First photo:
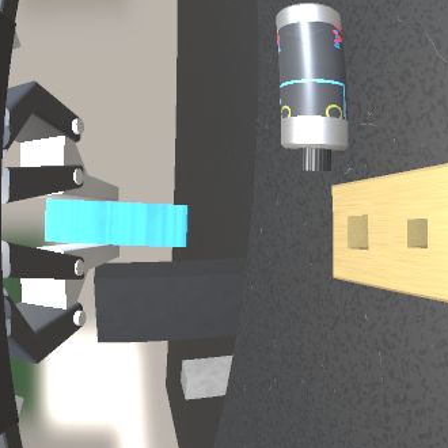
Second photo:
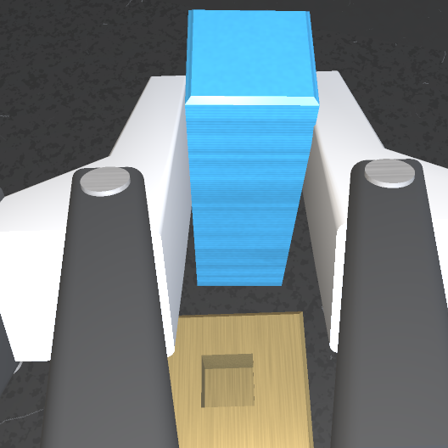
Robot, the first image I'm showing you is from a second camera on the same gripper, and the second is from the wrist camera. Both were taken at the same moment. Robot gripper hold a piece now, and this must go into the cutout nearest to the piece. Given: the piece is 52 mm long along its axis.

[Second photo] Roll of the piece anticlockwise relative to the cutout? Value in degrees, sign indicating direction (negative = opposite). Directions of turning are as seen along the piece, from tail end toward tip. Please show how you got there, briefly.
Across its tip, its midline runs from (202, 250) to (275, 249)
Matched to the cutout, that would run from (202, 250) to (275, 249)
So it's rolled about 0°
Answer: 0
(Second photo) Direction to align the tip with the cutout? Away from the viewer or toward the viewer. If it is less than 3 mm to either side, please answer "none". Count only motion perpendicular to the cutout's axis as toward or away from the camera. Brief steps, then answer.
The second photo: tip at (238, 250), cutout at (227, 379)
The first photo: tip at (184, 226), cutout at (357, 232)
Let g be the gap along the axis, d the offset away from the second photo's camera, and s the offset to the right in the second photo
s ≈ 5.7 mm
In the second photo it looks 22.9 mm out along the axis: 0.28 g + 0.96 d - 0.05 s = 22.9
In the first photo it looks 64.1 mm out along the axis: 0.76 g + 0.65 d + 0.02 s = 64.1
Solving: g = 84.7 mm, d = -0.5 mm
Answer: none
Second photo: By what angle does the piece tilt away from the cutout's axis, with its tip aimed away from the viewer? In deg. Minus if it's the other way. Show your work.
If it were straight, the piece would be seen about 28° from end-on
It's seen about 27° from end-on
Its tail end leans 28 - 27 = 1° toward the viewer, so its tip points away from the viewer
Answer: 1
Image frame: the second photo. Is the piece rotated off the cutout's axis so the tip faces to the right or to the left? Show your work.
Tip at (238, 250)
50 mm back along its center line: (250, 62)
If it were straight, that would be at (227, 59)
The difference has a component of 22.1 px to the right
At about 8.26 px/mm, that's 22.1 / 8.26 = 2.7 mm
Its tail end leans asin(2.7 / 50) = 3° that way, so its tip points to the left
Answer: Left
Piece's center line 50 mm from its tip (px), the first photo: (53, 220)
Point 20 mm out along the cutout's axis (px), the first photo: (324, 234)
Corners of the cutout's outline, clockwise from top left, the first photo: (347, 216), (367, 215), (368, 250), (347, 248)
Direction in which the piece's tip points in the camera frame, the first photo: [0.99, 0.05, 0.11]
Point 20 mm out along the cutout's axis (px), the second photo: (224, 359)
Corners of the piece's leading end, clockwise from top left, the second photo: (202, 218), (273, 218), (277, 283), (201, 284)
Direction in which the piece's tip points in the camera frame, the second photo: [-0.03, 0.52, 0.85]
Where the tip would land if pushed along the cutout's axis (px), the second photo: (246, 379)
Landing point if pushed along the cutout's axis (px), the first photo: (357, 220)
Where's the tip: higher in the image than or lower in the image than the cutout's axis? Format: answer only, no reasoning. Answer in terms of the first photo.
Higher
